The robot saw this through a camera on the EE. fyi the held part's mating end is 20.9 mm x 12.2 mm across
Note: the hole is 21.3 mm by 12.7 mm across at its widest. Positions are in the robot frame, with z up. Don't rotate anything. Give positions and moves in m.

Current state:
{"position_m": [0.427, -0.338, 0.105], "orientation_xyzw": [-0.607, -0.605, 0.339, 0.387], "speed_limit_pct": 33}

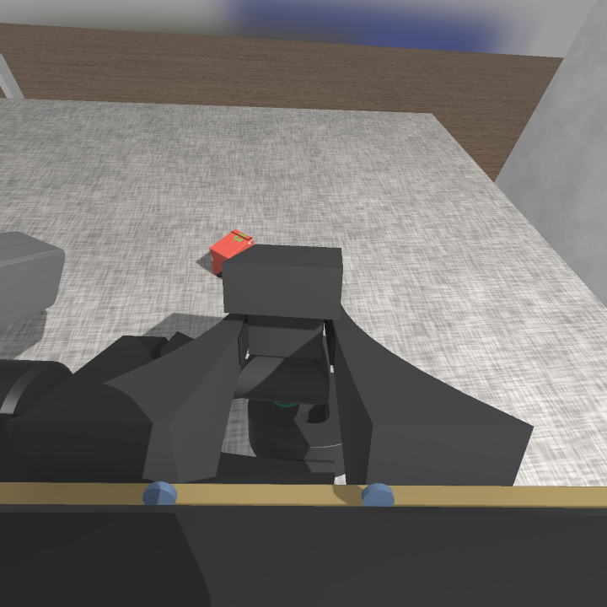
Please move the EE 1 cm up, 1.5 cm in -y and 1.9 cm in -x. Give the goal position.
[0.408, -0.353, 0.115]
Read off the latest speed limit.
33%
